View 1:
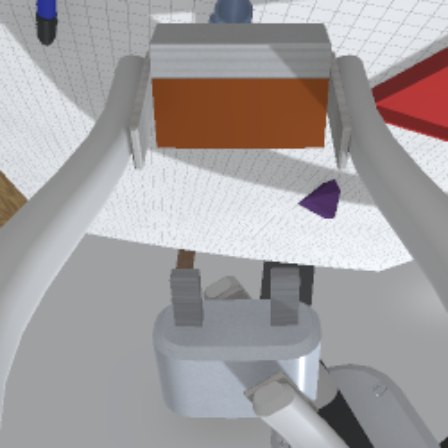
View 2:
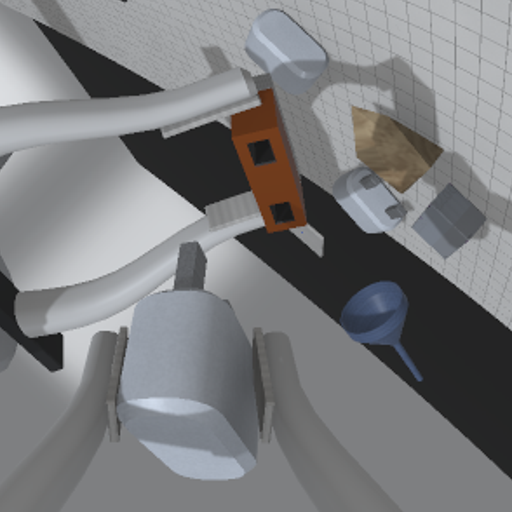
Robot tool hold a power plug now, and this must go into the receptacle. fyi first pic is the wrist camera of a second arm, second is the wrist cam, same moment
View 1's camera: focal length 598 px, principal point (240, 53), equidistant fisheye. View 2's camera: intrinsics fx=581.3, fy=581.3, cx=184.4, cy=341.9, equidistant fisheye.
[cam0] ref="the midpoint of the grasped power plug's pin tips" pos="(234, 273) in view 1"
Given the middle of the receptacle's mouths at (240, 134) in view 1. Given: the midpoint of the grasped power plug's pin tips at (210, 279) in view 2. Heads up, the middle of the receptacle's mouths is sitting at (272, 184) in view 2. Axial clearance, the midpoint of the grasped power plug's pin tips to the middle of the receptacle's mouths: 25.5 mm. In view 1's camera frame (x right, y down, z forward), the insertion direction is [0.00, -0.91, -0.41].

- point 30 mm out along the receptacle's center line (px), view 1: (240, 237)
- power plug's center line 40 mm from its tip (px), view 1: (239, 386)
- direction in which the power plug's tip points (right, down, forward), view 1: [-0.02, -0.95, -0.32]
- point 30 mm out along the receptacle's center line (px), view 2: (281, 278)
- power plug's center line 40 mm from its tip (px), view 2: (190, 440)
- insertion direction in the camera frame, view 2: [0.03, -0.86, 0.51]
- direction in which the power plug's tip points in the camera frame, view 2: [0.12, -0.86, 0.51]
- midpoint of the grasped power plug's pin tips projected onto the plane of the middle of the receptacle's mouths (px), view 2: (210, 201)
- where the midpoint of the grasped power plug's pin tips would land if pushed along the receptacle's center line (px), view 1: (234, 180)
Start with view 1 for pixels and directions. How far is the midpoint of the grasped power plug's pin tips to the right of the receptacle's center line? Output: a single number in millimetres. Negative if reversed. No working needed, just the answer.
-1.4
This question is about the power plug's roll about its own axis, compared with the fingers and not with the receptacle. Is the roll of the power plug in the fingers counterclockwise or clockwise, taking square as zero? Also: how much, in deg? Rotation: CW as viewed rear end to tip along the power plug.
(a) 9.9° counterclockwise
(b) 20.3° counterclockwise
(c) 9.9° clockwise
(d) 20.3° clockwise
b
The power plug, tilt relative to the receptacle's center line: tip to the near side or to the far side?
far side
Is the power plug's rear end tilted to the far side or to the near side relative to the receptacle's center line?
near side
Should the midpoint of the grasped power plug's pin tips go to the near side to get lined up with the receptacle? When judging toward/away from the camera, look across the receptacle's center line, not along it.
no
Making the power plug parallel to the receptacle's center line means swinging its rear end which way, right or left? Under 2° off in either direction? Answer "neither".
neither
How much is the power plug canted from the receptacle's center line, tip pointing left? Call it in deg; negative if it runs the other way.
1.4
